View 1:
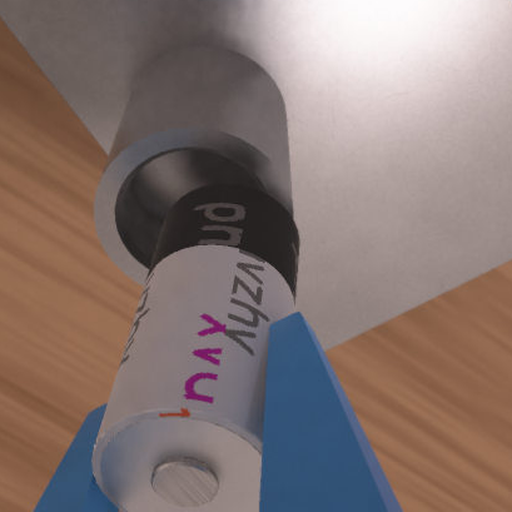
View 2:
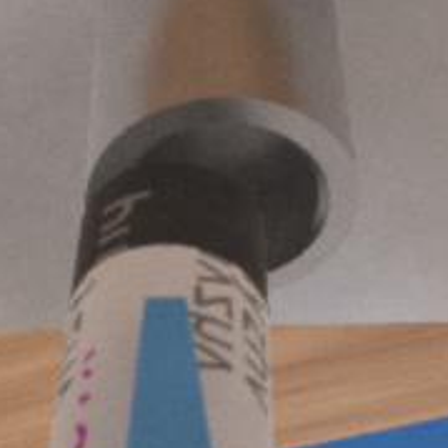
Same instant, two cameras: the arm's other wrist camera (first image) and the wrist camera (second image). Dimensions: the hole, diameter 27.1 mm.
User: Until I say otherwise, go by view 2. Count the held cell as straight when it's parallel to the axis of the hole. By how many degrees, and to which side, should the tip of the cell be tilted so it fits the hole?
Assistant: 2° to the left
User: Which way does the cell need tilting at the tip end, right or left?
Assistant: Left
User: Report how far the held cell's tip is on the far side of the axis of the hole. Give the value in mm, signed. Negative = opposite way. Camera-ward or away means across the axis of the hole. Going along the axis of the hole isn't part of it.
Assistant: 4.0
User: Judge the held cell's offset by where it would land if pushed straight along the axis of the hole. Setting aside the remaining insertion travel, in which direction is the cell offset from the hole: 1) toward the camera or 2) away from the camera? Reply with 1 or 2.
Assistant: 2
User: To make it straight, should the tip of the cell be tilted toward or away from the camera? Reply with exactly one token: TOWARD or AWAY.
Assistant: TOWARD
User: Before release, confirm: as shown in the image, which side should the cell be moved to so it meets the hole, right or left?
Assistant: Right
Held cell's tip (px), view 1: x=231, y=238
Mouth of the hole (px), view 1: x=193, y=217
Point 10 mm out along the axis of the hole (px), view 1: x=189, y=247
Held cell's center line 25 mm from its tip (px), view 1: x=212, y=338
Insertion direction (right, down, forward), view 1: [-0.01, -0.37, 0.93]
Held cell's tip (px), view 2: x=172, y=239
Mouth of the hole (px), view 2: x=221, y=208
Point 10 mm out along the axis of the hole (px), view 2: x=223, y=262
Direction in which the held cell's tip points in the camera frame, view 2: [0.03, -0.74, 0.67]
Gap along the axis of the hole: 1.7 mm
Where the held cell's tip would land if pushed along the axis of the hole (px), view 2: x=172, y=230
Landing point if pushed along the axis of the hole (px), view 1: x=231, y=233
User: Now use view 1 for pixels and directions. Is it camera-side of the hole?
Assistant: No.
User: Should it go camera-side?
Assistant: Yes.
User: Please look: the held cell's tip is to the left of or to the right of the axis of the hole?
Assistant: Right
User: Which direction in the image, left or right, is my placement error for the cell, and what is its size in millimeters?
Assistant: Right, 7.4 mm
